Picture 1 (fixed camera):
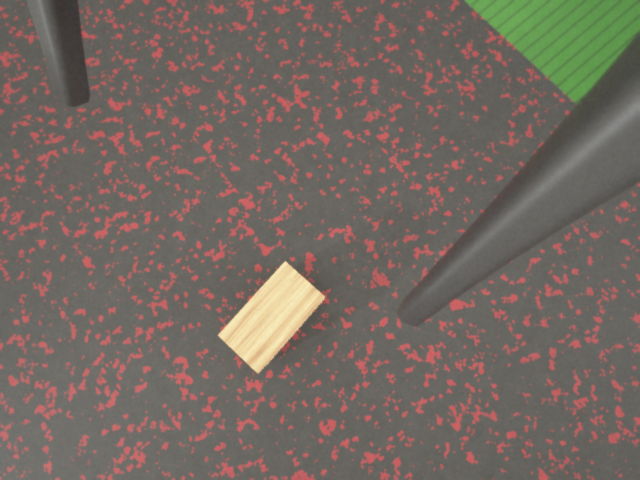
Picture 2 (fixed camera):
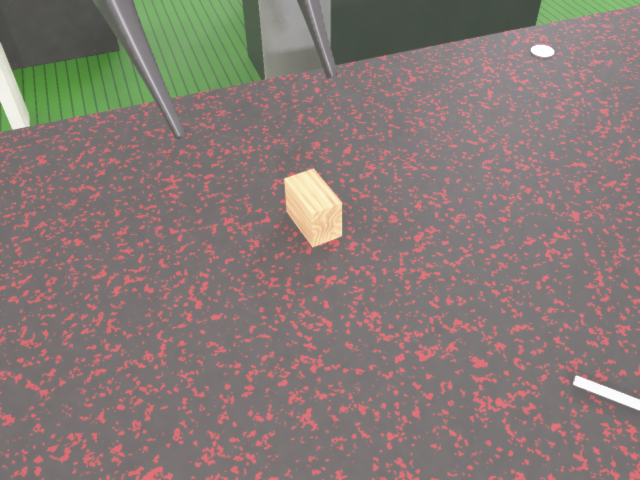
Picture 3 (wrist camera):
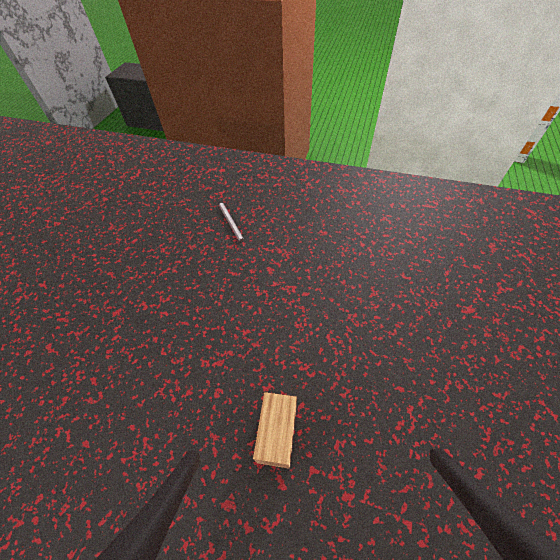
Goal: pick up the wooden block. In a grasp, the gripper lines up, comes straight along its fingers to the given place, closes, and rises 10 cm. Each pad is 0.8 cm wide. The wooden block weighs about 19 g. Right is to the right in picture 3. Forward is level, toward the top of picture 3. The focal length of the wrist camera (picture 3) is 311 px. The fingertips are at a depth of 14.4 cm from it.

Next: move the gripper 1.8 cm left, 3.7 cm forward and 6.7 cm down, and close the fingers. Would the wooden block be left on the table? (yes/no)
no

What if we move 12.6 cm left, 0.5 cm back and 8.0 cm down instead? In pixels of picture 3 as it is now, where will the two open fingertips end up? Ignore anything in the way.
[43, 478] and [198, 477]

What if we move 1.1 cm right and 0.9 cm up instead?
[219, 455] and [463, 453]
